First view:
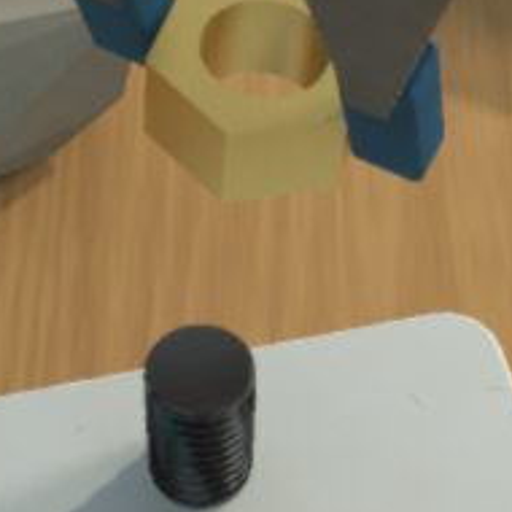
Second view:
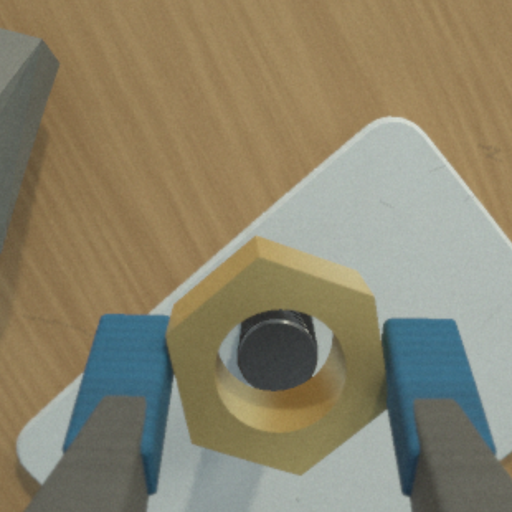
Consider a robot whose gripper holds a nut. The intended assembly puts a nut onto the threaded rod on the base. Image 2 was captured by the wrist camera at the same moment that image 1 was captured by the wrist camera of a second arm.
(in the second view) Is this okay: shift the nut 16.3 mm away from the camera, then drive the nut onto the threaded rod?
No. Swing the nut's back end 3° left, pivoting on its leading end. Then make that move, and push it straight on.
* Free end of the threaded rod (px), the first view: [200, 367]
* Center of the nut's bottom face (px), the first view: [257, 119]
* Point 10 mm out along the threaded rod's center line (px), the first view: [200, 326]
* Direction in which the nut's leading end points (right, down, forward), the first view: [-0.11, 0.61, 0.78]
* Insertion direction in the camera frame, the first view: [-0.06, 0.63, 0.77]
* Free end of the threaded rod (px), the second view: [277, 358]
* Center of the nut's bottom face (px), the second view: [274, 337]
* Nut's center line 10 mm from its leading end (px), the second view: [278, 362]
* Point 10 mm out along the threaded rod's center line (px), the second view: [277, 378]
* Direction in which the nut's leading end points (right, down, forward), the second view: [-0.11, -0.25, 0.96]
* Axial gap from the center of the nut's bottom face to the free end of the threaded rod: 35.5 mm
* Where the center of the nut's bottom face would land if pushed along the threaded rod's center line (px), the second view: [274, 275]
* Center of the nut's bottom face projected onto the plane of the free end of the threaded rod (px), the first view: [251, 282]
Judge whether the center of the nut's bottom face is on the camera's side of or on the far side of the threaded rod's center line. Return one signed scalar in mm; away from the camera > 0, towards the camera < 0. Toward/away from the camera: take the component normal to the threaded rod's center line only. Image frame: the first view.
+14.7
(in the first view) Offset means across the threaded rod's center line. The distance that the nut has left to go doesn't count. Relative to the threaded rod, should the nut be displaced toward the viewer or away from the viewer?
Toward the viewer
